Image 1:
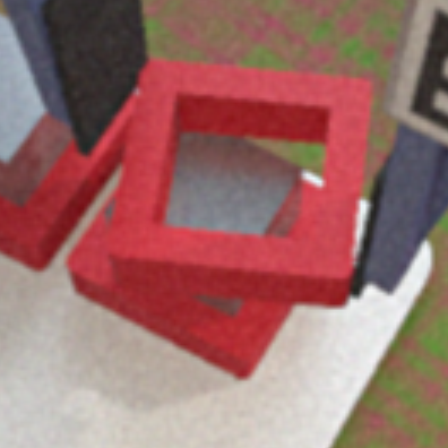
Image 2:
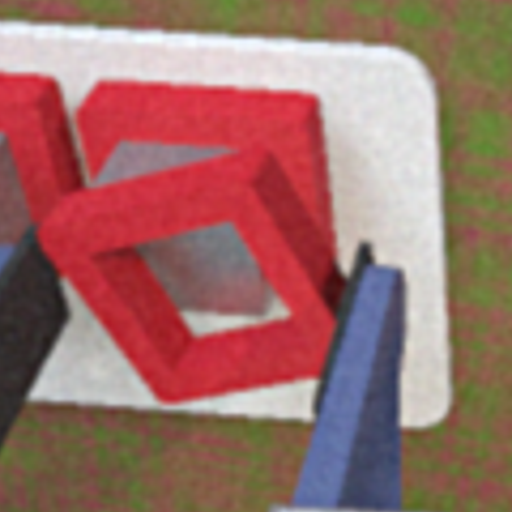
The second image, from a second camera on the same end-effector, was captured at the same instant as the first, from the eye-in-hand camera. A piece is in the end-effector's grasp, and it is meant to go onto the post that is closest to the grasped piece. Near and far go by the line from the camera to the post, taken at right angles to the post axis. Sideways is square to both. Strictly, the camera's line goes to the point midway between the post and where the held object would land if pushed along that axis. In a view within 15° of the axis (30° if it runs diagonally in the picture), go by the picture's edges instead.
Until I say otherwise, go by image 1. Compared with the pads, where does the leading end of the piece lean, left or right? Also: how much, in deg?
5 deg right

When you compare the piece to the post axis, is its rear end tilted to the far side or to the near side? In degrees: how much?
2 deg to the far side

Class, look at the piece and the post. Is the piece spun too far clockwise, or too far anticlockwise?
anticlockwise

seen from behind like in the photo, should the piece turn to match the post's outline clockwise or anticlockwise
clockwise

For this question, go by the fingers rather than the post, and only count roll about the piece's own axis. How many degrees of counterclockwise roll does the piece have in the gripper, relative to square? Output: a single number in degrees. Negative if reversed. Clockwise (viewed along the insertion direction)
22

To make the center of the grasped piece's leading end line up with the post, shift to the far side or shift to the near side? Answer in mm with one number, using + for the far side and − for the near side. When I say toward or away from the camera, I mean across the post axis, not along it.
3

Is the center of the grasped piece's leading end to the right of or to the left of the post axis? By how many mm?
6 mm right

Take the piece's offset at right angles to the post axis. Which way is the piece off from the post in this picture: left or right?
right
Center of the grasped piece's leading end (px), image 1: [245, 200]
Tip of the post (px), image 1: [205, 190]
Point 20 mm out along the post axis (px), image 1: [200, 89]
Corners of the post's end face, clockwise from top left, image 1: [179, 105], [304, 168], [232, 279], [103, 212]
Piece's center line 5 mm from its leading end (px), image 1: [244, 176]
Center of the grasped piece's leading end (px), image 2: [223, 263]
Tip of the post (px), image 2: [181, 255]
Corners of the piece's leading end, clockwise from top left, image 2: [60, 194], [268, 141], [380, 329], [183, 368]
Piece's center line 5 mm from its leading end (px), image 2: [208, 288]
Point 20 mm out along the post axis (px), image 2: [123, 366]
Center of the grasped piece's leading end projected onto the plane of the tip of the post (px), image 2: [226, 256]
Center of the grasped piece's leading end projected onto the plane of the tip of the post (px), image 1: [245, 207]

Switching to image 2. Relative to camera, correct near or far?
Far

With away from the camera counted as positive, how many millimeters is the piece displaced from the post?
-3 mm
